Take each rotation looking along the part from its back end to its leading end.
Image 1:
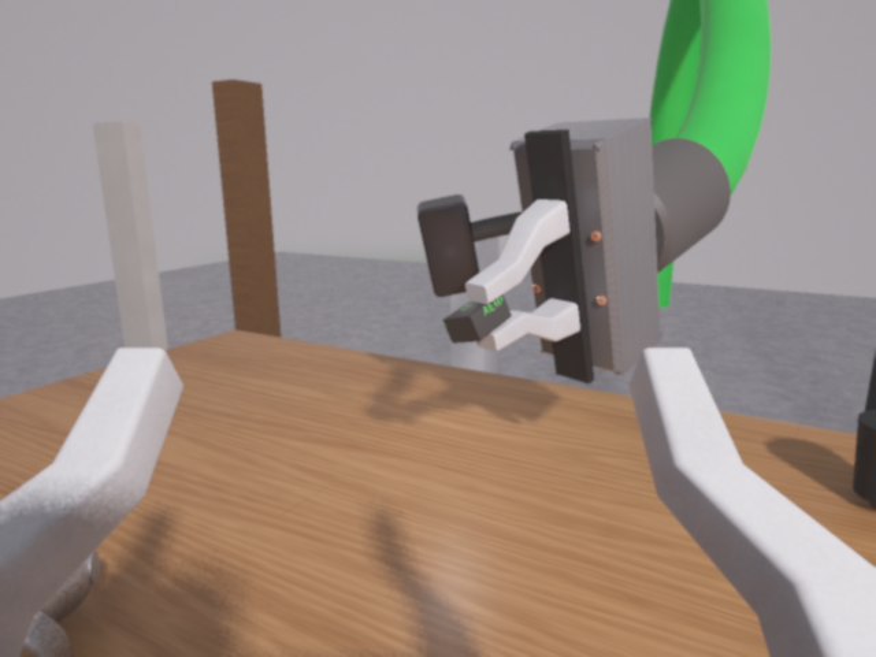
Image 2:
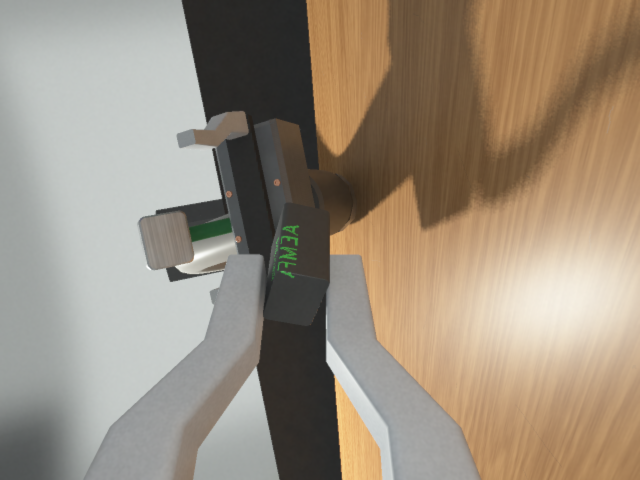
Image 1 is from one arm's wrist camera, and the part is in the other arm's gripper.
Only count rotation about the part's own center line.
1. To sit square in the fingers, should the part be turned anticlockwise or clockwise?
Anticlockwise
